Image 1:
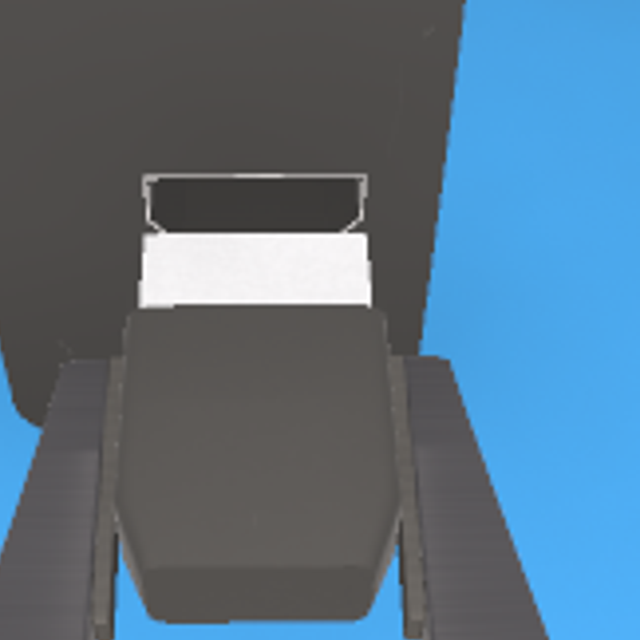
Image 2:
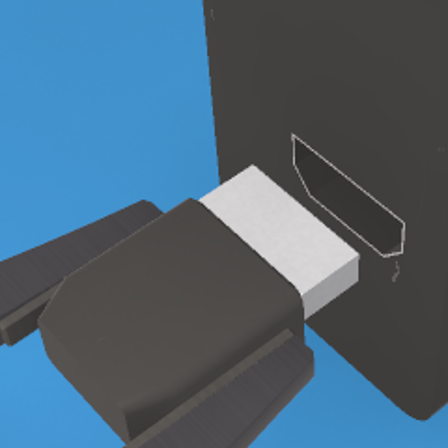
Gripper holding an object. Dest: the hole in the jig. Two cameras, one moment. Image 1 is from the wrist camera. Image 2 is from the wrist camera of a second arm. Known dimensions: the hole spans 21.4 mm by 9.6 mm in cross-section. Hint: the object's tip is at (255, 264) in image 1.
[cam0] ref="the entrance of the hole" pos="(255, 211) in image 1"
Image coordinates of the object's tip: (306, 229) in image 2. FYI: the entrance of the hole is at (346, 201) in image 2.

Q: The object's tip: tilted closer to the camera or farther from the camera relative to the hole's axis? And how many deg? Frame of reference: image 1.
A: 0°
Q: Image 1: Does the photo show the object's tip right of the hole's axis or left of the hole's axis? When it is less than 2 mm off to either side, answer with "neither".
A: neither
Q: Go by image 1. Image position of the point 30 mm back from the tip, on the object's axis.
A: (257, 527)
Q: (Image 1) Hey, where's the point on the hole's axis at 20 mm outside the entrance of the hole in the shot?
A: (257, 365)
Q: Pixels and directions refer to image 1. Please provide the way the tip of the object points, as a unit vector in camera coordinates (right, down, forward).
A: [-0.01, -0.79, 0.61]
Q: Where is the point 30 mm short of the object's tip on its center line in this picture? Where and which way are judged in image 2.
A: (126, 353)
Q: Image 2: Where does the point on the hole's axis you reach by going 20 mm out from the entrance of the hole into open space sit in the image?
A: (234, 280)
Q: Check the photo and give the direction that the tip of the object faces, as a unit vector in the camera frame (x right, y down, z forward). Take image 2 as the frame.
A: [0.76, -0.51, 0.41]
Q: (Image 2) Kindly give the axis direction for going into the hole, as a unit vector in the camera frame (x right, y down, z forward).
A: [0.75, -0.51, 0.42]
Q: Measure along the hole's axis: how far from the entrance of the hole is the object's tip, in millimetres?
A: 7 mm
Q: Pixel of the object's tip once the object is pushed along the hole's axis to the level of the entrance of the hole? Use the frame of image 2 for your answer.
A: (346, 201)
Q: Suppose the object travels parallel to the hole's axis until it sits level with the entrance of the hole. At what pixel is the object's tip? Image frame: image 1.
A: (254, 211)
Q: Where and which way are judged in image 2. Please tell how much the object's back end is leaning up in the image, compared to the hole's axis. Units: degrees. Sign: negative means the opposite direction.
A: 0
